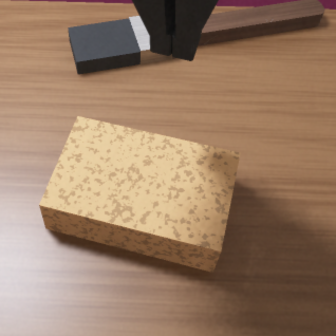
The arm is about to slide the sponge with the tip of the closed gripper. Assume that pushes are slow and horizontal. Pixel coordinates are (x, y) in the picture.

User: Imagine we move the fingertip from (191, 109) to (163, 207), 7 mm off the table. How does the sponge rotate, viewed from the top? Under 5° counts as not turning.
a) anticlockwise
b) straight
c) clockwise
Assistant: c
